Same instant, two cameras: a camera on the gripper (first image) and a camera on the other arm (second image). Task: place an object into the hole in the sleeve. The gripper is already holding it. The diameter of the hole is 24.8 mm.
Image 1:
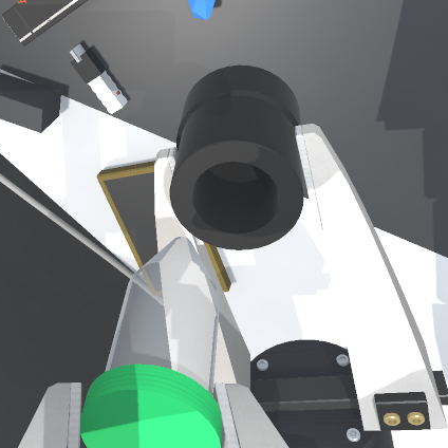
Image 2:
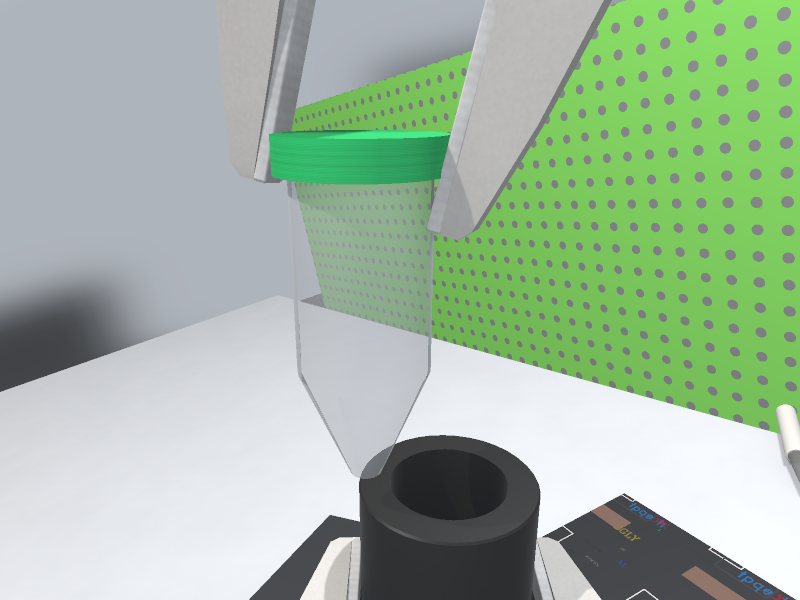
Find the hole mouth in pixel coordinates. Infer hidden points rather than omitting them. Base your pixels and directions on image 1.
x=235, y=198
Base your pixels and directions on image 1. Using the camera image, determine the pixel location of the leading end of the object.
x=182, y=244
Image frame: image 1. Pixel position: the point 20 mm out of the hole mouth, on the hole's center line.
x=232, y=242
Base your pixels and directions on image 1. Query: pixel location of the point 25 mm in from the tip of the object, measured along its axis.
x=171, y=306
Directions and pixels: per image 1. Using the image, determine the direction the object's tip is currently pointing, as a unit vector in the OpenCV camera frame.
[0.20, -0.47, 0.86]
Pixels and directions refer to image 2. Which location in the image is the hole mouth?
x=448, y=481
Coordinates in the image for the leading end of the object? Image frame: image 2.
x=366, y=469
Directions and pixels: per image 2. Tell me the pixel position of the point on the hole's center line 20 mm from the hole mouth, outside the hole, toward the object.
x=451, y=396
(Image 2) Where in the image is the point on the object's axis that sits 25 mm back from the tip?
x=364, y=351
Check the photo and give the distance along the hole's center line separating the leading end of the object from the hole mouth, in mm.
8.1
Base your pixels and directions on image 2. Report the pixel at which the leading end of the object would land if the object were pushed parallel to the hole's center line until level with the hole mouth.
x=366, y=504
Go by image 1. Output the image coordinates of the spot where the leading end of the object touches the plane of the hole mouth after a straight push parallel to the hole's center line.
x=184, y=227
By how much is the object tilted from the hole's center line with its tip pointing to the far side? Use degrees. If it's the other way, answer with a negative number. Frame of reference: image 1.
0
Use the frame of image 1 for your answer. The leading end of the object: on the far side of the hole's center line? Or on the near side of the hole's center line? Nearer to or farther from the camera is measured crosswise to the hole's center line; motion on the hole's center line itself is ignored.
far side
